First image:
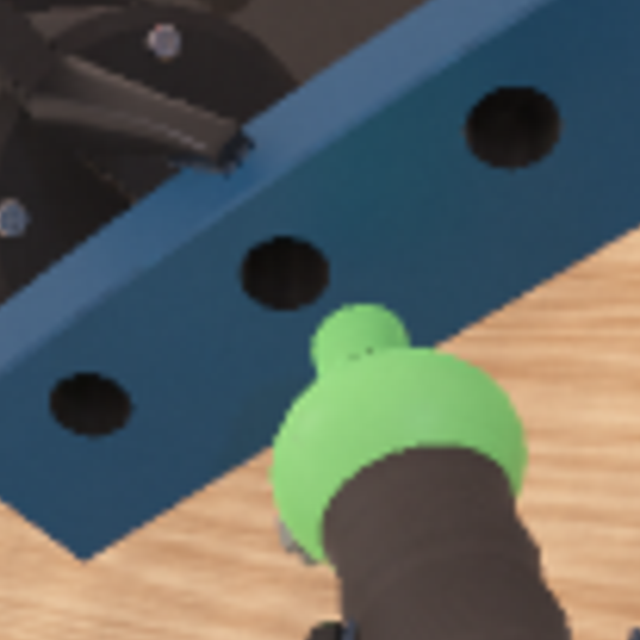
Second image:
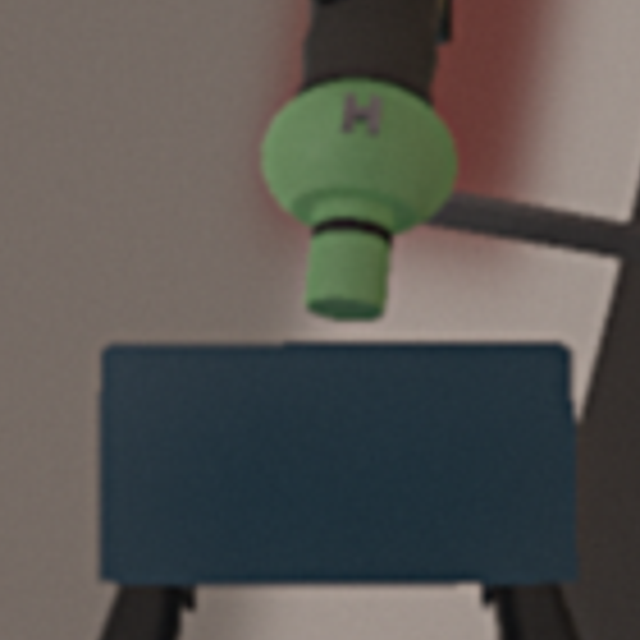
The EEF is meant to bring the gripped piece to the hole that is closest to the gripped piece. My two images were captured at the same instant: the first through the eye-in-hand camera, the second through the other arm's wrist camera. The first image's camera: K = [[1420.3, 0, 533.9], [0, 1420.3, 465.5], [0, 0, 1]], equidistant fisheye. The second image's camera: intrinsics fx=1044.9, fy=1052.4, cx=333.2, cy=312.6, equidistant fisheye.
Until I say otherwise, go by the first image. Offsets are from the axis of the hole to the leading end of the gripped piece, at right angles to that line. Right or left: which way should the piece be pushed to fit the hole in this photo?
It should be pushed to the left.

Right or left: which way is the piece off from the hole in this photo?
It's off to the right.

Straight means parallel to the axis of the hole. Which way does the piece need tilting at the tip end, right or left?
Right
